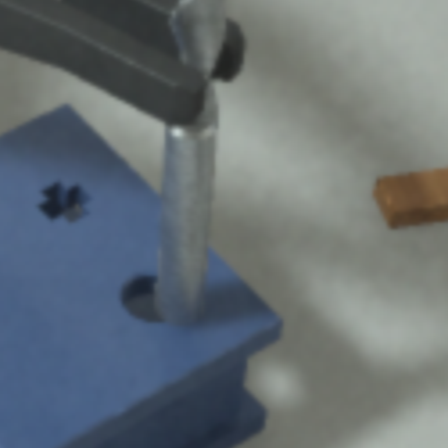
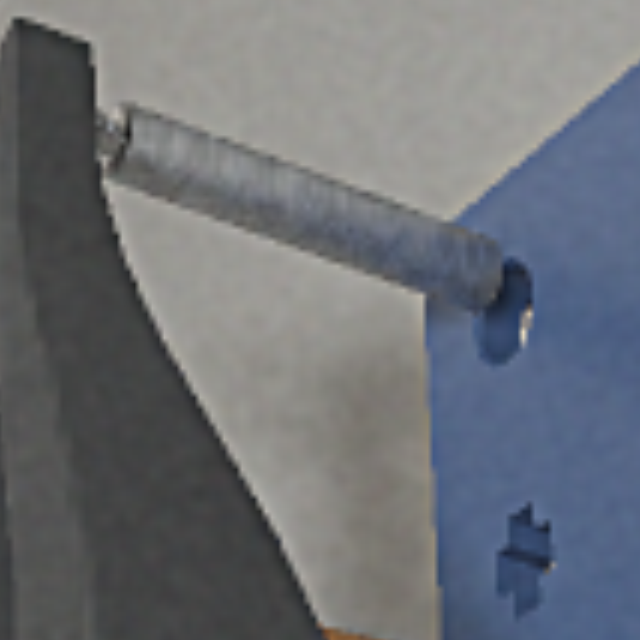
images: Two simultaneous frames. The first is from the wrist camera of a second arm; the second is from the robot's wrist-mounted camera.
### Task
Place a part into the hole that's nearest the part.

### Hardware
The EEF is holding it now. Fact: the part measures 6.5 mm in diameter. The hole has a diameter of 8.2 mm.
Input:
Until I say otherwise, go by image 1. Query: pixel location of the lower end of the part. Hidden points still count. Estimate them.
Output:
(179, 309)
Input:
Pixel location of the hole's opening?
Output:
(153, 296)
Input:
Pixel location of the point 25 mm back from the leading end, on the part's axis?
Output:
(187, 185)
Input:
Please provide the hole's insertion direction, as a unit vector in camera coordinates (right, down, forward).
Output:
[0.01, 0.77, 0.64]
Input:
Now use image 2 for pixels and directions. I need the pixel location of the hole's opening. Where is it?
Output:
(502, 311)
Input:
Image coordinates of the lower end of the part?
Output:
(487, 276)
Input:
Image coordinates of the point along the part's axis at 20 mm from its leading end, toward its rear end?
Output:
(290, 204)
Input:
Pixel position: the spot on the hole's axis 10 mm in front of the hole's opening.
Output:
(400, 275)
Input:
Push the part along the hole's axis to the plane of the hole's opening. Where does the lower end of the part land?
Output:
(489, 277)
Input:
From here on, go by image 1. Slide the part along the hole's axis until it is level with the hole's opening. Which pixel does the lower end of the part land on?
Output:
(179, 311)
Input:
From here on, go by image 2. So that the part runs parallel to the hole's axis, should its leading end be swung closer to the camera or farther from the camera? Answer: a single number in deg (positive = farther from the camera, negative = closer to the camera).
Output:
-2.2
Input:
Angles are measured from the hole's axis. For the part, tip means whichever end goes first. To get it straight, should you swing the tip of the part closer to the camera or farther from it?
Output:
closer
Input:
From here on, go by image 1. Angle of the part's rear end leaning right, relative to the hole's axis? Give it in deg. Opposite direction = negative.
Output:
-2.2
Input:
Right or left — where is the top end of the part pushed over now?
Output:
It is pushed over to the left.
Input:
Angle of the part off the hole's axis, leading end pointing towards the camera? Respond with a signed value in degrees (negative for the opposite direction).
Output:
-0.4
